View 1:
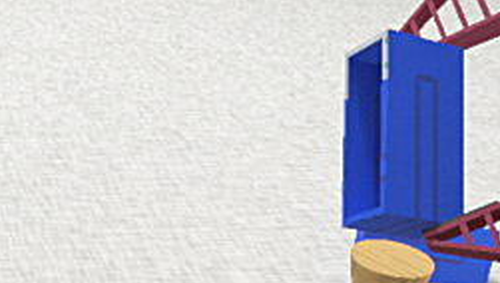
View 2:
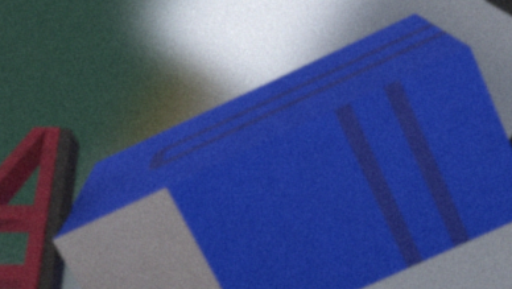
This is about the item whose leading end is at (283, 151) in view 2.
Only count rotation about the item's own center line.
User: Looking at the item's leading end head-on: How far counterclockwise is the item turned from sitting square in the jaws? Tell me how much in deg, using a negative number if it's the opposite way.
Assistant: -25
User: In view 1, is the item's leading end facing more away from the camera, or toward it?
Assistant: toward
